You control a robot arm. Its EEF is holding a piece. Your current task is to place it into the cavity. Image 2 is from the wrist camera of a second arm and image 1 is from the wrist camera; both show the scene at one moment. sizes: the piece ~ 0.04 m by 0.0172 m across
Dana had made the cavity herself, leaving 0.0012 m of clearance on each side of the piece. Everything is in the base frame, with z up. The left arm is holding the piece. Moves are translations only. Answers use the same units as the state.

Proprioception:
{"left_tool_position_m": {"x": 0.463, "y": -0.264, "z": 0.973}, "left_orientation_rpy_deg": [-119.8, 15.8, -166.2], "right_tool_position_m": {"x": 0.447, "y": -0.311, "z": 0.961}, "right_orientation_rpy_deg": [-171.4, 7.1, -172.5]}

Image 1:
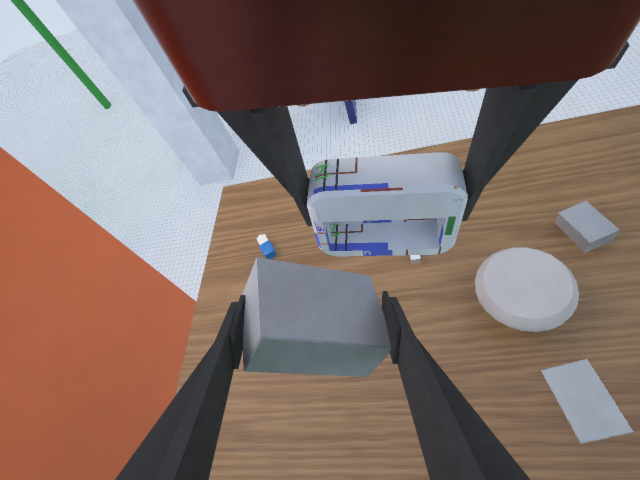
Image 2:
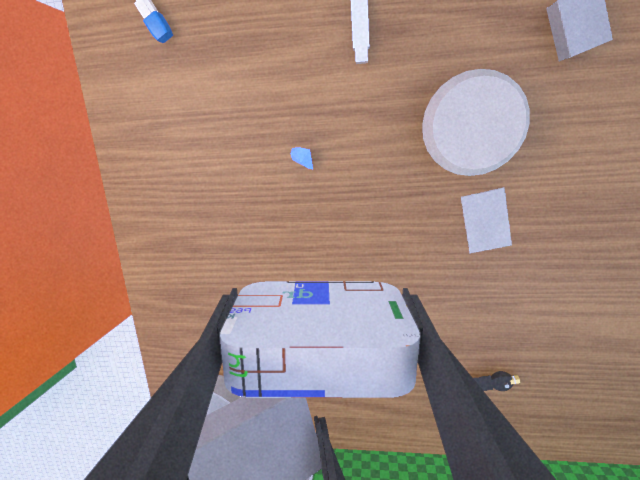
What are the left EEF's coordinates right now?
{"x": 0.463, "y": -0.264, "z": 0.973}
